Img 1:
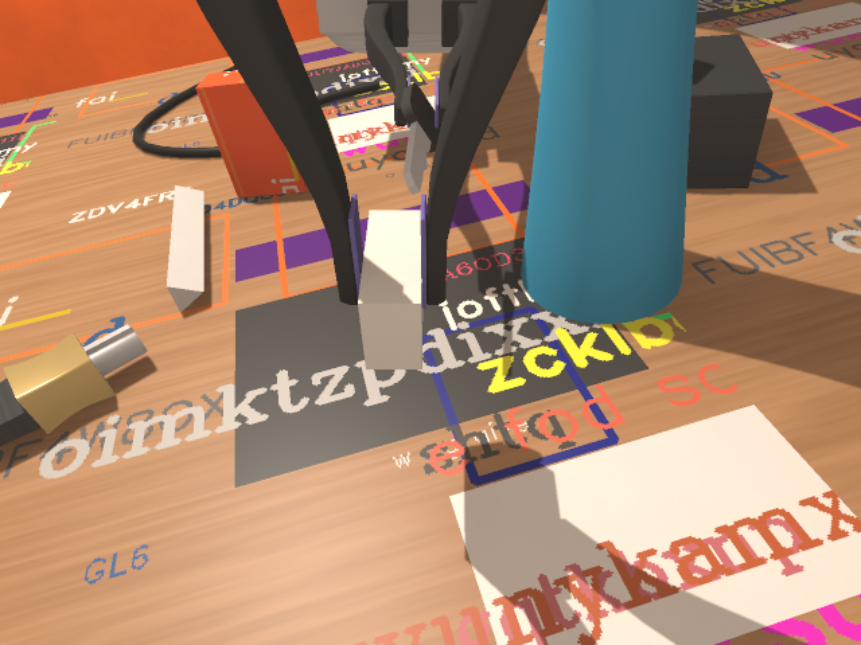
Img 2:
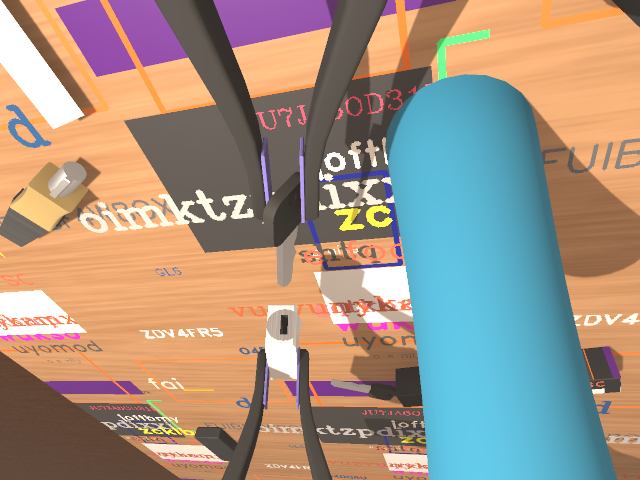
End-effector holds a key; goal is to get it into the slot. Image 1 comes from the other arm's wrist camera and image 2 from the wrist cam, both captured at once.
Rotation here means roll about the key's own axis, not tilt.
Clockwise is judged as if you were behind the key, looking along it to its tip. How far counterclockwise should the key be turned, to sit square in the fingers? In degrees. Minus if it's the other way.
32
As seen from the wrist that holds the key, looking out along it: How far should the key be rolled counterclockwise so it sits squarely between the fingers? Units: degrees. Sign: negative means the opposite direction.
32
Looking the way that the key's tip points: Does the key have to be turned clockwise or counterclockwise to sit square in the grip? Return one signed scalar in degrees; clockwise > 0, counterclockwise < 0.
-32
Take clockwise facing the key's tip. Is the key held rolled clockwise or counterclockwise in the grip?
Counterclockwise
